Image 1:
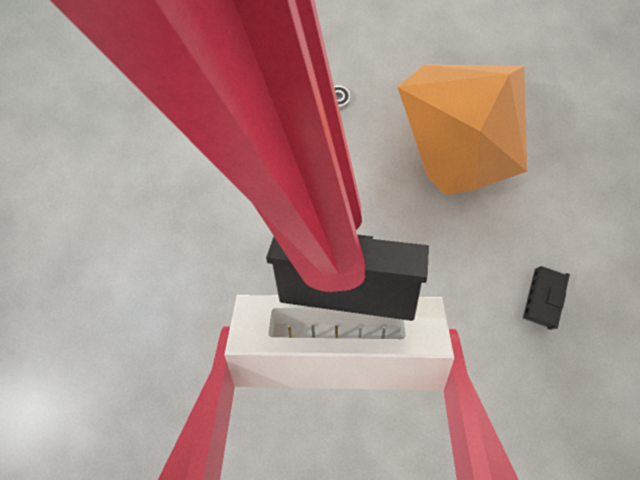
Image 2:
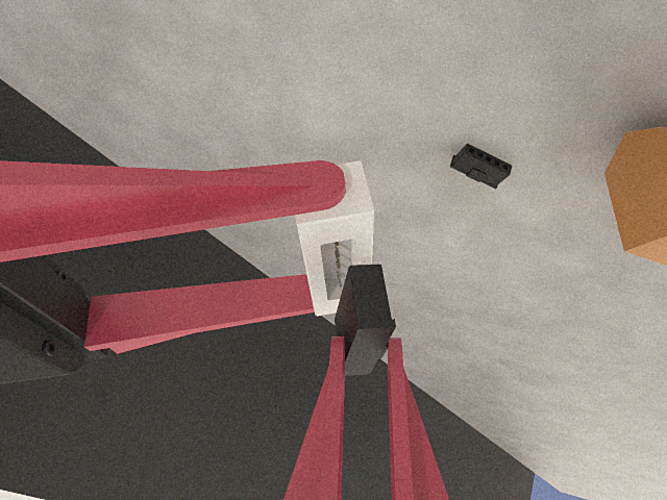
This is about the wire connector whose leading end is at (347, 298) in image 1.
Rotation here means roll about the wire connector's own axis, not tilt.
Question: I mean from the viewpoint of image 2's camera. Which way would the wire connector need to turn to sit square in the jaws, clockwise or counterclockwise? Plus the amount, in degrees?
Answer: counterclockwise, 10°

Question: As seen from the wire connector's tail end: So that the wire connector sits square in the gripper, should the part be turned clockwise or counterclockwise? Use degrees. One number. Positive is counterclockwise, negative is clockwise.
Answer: 10

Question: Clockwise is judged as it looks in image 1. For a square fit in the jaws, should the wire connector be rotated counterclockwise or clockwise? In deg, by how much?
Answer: counterclockwise, 10°
